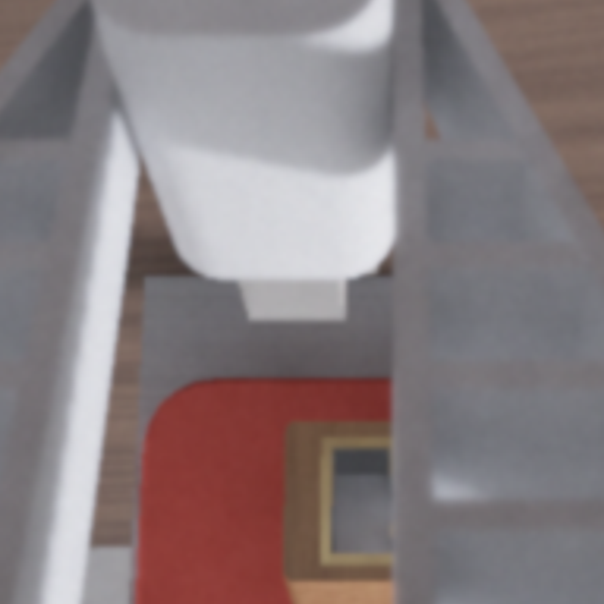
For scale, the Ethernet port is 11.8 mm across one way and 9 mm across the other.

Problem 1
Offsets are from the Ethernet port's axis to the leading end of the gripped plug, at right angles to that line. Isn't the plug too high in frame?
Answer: Yes

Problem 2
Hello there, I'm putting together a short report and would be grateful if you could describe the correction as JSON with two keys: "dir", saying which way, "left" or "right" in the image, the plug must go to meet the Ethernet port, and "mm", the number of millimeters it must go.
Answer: {"dir": "right", "mm": 3.5}

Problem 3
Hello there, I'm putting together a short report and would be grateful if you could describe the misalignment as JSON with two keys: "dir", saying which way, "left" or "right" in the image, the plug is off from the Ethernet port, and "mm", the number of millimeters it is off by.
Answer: {"dir": "left", "mm": 3.5}
